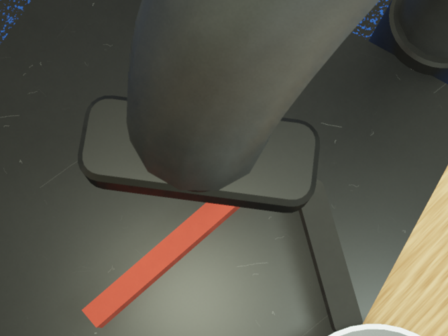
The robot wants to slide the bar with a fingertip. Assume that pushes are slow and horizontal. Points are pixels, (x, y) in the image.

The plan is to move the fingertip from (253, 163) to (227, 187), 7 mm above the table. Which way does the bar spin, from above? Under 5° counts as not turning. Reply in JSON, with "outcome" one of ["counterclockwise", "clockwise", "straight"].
{"outcome": "straight"}
